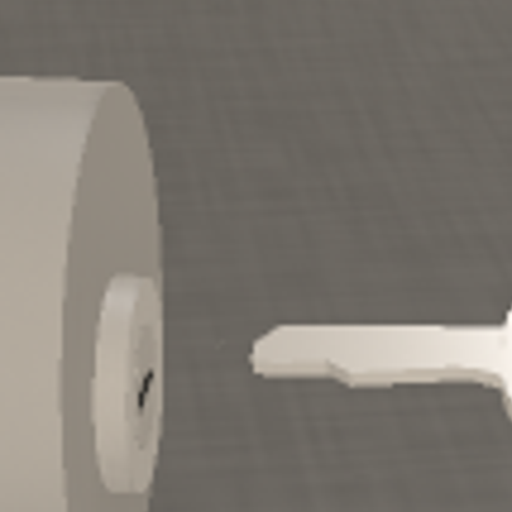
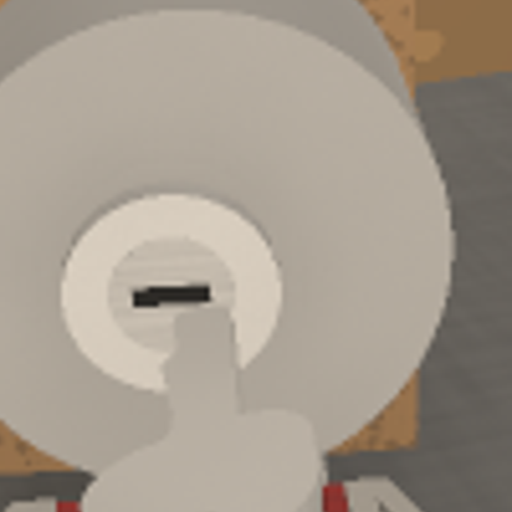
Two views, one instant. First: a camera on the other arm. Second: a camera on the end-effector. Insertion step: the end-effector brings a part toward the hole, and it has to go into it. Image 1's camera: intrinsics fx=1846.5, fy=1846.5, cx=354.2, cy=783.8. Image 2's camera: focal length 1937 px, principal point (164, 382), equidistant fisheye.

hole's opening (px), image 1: (145, 386)
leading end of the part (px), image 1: (253, 358)
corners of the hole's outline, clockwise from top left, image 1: (151, 359), (152, 377), (139, 414), (138, 396)
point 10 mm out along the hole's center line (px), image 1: (227, 391)
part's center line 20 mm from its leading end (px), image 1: (420, 360)
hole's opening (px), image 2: (171, 295)
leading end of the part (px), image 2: (191, 318)
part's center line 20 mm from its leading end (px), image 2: (196, 398)
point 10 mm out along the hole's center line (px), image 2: (173, 335)
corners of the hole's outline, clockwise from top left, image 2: (131, 288), (210, 283), (211, 302), (132, 307)
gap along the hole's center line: 12.9 mm
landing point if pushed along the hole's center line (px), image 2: (188, 267)
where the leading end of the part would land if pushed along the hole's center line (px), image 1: (146, 352)

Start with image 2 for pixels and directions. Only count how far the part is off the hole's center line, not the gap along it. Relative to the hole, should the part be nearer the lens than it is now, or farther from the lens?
Farther

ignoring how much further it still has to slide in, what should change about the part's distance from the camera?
make it farther

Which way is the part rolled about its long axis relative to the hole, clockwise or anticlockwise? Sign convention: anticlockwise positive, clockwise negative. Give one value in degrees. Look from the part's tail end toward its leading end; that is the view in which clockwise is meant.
17

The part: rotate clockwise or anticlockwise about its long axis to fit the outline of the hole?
clockwise

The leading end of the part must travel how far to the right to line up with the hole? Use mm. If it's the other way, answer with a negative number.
-2.2

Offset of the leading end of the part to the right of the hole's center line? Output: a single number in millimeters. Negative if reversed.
2.2

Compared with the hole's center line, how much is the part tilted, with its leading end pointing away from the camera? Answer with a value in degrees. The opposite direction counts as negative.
3

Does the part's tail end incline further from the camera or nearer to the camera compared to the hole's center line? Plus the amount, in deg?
3 degrees nearer
